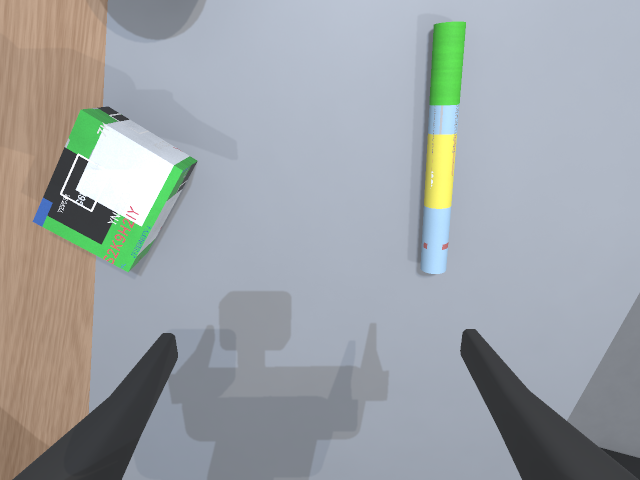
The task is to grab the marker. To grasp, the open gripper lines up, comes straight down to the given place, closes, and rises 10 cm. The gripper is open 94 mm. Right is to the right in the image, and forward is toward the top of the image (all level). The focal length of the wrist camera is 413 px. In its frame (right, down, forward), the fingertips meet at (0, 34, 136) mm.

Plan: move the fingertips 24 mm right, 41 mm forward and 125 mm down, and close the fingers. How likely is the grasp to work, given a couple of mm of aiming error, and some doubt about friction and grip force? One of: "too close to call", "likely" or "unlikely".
unlikely

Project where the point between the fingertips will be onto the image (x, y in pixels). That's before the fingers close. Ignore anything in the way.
(359, 155)
